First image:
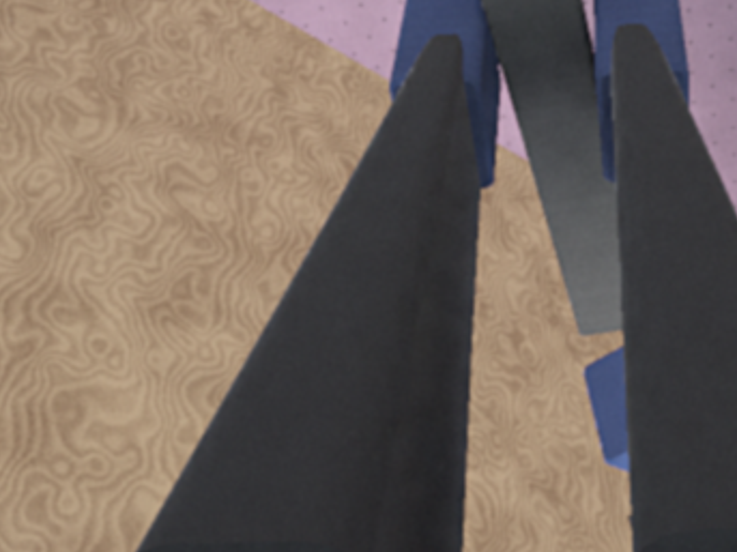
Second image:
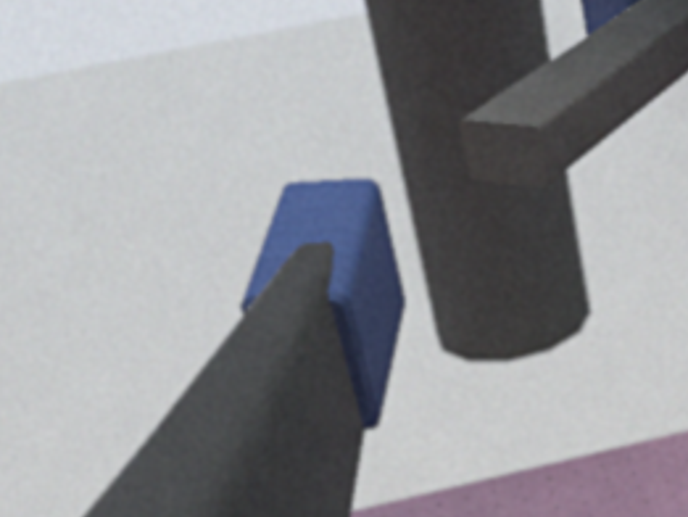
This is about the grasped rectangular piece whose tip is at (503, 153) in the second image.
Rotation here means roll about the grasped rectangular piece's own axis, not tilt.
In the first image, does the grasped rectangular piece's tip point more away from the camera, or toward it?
away
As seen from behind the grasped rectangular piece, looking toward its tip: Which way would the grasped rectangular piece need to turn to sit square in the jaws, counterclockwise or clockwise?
clockwise
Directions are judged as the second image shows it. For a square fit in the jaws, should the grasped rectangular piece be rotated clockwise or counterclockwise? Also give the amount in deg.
3 degrees counterclockwise
